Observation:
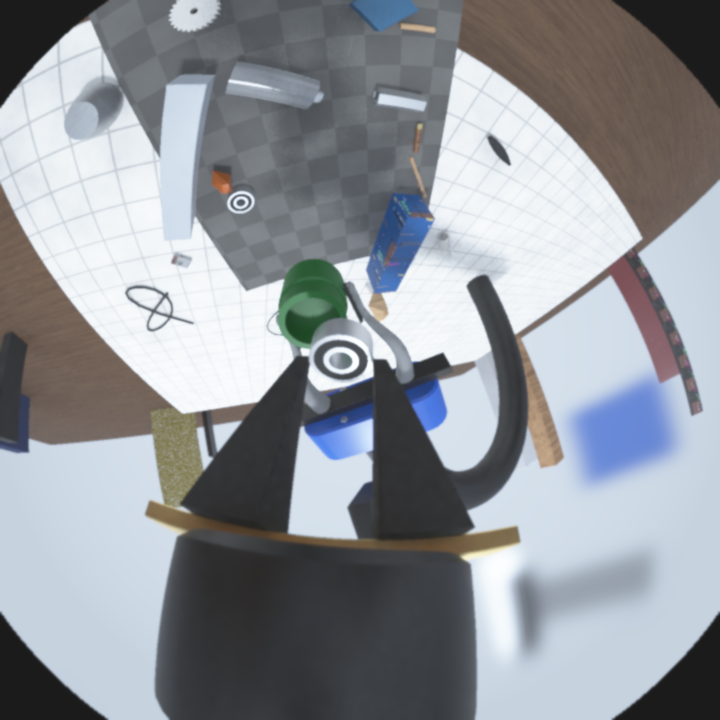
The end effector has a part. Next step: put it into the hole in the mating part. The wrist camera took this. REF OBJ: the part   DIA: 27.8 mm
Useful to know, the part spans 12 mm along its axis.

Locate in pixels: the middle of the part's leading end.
[342, 343]
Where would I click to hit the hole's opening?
[312, 322]
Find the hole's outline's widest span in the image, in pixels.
56 px
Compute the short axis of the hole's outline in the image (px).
46 px
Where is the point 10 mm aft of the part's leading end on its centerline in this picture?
[341, 358]
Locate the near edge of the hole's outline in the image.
[310, 298]
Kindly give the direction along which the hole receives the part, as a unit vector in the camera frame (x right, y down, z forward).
[-0.13, -0.67, 0.73]
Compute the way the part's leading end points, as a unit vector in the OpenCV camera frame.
[0.02, -0.67, 0.74]
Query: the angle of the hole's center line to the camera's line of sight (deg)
34.3 degrees
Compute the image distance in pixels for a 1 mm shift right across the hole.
1.9
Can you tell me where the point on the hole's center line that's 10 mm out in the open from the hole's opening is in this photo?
[312, 334]
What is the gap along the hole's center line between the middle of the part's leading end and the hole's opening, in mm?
19 mm
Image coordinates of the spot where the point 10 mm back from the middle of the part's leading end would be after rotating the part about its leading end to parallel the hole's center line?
[344, 358]
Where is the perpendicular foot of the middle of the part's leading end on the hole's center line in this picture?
[312, 346]
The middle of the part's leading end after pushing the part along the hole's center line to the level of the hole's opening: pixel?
[340, 319]
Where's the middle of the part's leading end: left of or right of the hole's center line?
right
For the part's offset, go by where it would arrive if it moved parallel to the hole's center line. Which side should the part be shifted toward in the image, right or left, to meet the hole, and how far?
Left, 14 mm
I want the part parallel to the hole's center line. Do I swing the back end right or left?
right
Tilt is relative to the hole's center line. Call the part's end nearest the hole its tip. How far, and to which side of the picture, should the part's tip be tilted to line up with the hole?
8.6° to the left
